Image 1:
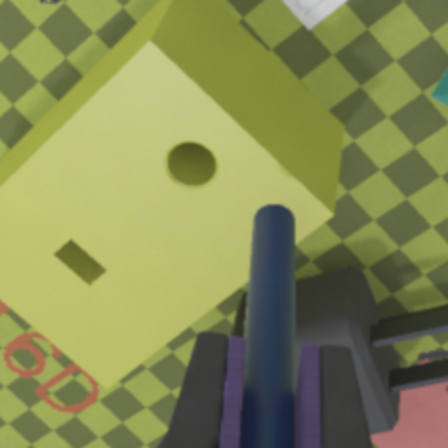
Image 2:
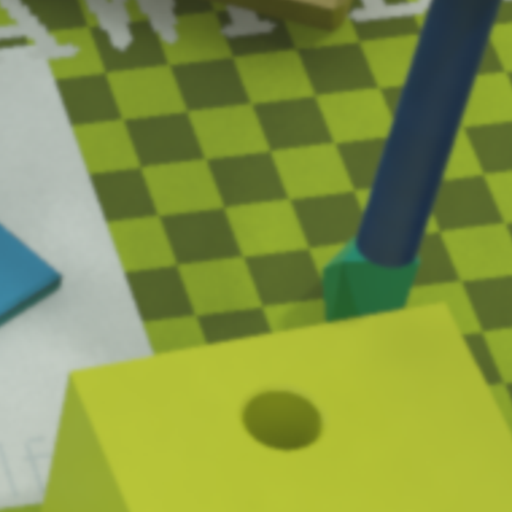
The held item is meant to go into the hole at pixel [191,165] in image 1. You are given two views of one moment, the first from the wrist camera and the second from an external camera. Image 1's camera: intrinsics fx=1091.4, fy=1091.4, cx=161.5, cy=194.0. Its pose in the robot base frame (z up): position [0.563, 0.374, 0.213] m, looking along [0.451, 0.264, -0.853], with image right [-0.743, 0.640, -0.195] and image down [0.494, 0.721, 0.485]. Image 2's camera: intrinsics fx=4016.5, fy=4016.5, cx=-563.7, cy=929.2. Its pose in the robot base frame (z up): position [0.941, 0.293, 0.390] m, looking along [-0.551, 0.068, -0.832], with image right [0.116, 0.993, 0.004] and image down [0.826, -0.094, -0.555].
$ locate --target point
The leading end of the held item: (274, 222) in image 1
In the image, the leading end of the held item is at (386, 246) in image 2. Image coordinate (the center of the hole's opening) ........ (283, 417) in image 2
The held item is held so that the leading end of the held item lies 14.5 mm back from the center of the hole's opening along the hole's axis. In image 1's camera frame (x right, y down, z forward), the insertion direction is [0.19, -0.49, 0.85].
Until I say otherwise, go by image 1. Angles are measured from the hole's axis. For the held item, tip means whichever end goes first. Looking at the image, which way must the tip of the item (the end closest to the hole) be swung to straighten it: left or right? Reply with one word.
right
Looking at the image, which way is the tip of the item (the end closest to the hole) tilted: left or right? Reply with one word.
left
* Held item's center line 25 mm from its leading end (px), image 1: (270, 307)
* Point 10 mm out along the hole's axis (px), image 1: (181, 191)
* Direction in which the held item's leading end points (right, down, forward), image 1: [0.11, -0.49, 0.86]
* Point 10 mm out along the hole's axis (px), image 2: (299, 359)
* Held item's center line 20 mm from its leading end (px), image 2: (430, 110)
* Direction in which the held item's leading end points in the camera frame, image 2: [-0.05, 0.61, 0.79]
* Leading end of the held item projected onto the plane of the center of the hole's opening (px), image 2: (362, 332)
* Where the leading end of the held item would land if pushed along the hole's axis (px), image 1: (282, 181)
